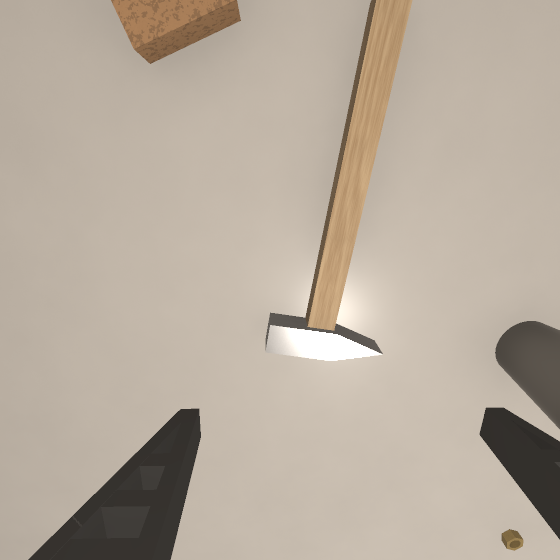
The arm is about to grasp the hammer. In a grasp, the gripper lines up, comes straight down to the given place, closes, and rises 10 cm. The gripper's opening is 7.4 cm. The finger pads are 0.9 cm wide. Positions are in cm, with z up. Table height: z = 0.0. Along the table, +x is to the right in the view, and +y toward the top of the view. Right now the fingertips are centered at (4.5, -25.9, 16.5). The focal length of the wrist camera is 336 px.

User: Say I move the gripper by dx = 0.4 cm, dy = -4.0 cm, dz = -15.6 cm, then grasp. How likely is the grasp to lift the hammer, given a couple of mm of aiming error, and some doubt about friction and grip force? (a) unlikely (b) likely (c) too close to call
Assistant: b
